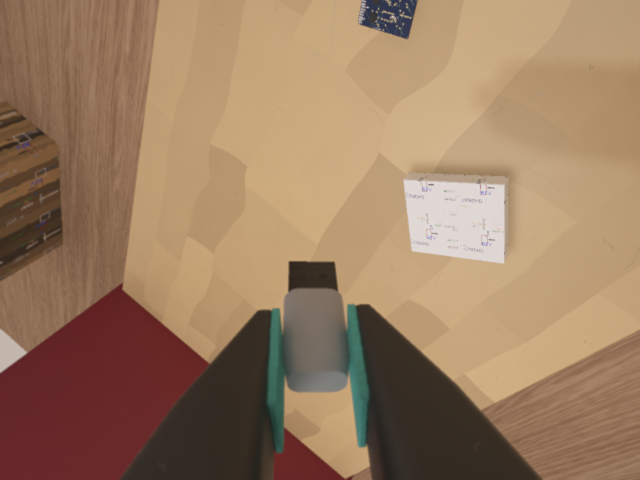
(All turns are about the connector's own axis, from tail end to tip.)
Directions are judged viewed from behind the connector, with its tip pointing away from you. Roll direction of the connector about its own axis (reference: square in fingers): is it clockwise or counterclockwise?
Clockwise

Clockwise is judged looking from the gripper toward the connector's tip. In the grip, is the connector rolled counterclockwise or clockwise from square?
Clockwise

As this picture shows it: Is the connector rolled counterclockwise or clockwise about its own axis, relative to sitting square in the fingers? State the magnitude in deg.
5 degrees clockwise
